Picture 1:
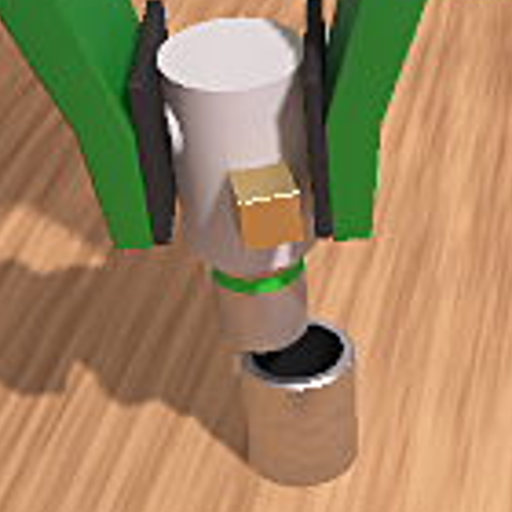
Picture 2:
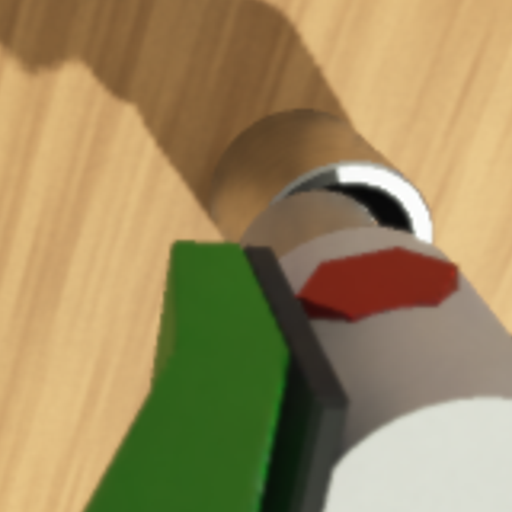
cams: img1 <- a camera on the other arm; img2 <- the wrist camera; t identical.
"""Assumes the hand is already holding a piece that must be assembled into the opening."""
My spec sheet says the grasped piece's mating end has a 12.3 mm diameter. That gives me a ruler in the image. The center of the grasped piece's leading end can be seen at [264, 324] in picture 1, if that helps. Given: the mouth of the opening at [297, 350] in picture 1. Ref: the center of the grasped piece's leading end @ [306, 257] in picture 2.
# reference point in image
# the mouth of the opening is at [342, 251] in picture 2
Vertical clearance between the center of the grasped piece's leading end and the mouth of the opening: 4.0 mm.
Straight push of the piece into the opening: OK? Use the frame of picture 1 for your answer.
Not yet. Tilt the piece's tail end 2° farther from the camera, pivoting on its tip. Shift the piece 4 mm right and 1 mm closer to the camera. Then guide it straight in.
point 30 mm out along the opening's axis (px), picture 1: [286, 163]
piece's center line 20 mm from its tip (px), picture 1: [250, 204]
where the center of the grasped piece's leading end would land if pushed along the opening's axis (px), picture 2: [294, 241]
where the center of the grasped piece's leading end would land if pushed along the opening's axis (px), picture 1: [266, 347]

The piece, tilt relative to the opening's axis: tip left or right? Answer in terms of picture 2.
right

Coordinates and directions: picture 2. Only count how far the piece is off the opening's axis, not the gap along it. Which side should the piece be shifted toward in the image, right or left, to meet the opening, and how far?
Right, 4 mm

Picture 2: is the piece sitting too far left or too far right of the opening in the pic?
too far left
